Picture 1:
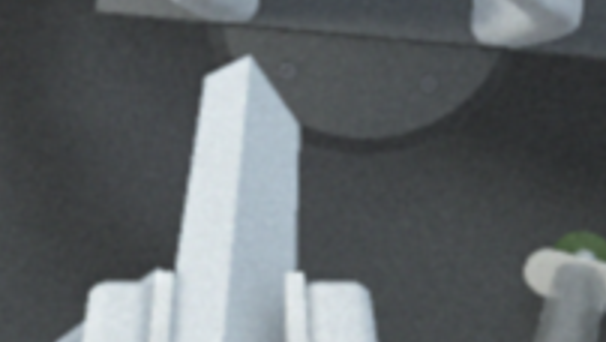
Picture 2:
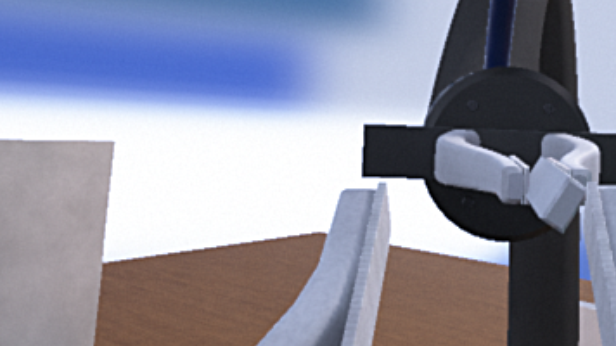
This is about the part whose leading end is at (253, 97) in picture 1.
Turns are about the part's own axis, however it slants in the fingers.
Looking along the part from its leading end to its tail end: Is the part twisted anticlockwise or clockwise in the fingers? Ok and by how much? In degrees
Clockwise, 32 degrees
